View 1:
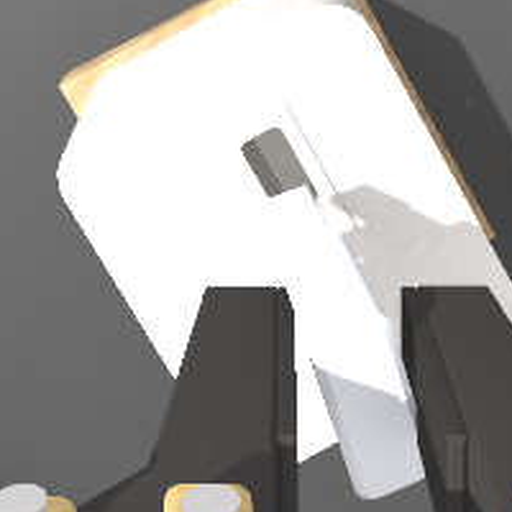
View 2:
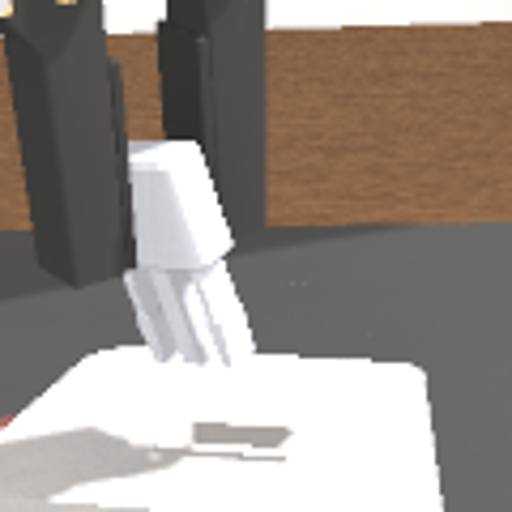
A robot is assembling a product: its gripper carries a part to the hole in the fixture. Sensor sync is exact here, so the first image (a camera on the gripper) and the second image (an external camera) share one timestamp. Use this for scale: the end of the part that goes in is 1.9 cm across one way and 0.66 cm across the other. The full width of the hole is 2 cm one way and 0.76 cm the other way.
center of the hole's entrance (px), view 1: (287, 185)
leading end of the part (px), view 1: (302, 241)
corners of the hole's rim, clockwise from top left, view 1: (237, 145), (278, 123), (336, 224), (296, 246)
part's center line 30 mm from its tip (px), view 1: (356, 369)
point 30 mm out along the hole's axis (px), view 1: (302, 276)
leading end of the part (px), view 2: (204, 357)
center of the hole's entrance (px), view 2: (234, 434)
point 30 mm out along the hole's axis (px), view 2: (204, 270)
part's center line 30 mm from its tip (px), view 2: (146, 195)
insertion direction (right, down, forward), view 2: [0.11, 0.87, 0.48]
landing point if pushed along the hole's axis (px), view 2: (219, 433)
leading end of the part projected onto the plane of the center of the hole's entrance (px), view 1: (295, 201)

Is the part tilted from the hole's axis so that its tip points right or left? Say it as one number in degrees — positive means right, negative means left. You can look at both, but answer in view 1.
-7

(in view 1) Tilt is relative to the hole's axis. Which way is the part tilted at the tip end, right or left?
Left

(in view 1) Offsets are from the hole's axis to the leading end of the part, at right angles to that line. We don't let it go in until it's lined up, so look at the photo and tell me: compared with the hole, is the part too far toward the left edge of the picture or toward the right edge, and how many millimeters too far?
Toward the right edge, 0.8 mm

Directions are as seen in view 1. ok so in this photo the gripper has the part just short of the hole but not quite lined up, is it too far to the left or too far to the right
too far to the right

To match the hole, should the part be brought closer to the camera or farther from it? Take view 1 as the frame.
Closer

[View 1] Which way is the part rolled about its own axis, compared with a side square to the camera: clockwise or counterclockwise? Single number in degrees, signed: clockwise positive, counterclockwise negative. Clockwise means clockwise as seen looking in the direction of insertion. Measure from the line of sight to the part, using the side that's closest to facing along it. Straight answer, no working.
5

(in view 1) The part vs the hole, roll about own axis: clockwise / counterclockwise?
clockwise

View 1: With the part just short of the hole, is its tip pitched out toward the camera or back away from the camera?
Out toward the camera

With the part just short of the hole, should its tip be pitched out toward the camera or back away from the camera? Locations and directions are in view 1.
Back away from the camera

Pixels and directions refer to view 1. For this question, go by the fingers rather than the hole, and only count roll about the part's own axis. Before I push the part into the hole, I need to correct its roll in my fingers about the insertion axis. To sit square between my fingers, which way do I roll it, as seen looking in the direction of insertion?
Clockwise

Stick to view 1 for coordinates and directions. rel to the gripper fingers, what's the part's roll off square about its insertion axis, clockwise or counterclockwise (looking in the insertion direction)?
counterclockwise

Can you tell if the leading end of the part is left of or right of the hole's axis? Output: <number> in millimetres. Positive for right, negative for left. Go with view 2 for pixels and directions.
-2.5

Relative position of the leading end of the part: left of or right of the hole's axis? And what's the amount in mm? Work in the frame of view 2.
left, 2.5 mm
